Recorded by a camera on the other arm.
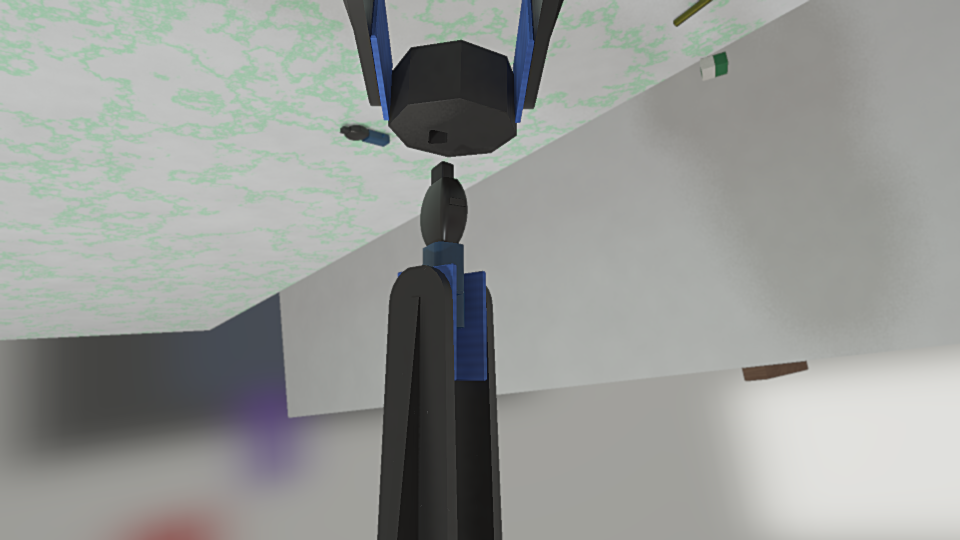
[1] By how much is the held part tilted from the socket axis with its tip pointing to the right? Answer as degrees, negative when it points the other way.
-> -2

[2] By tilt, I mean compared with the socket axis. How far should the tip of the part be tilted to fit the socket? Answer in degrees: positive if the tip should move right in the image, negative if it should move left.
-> +2°

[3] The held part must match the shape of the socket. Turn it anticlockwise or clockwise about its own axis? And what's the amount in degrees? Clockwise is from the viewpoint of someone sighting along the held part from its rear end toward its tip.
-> Anticlockwise, 21°

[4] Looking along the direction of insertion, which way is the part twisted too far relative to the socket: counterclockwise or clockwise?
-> clockwise

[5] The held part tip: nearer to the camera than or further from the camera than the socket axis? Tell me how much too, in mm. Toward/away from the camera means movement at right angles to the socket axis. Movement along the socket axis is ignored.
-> Further, 3.1 mm

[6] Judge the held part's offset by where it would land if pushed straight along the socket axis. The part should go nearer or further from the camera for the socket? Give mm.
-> Nearer, 3.1 mm.

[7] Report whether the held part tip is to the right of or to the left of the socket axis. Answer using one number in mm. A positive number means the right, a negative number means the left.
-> 1.6

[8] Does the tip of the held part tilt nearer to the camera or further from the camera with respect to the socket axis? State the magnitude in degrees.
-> Nearer, 2°

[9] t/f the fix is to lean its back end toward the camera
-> true

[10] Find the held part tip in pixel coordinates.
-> (443,166)

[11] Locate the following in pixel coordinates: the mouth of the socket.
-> (438,137)

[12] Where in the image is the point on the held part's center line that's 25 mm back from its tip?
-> (443,254)

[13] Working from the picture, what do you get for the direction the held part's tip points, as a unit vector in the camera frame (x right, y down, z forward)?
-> [-0.01, -0.98, 0.19]

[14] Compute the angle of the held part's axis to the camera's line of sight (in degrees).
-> 69°

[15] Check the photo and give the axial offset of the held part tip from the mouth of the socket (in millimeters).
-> 7.0 mm

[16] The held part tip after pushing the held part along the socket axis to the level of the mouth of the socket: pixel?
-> (444,142)
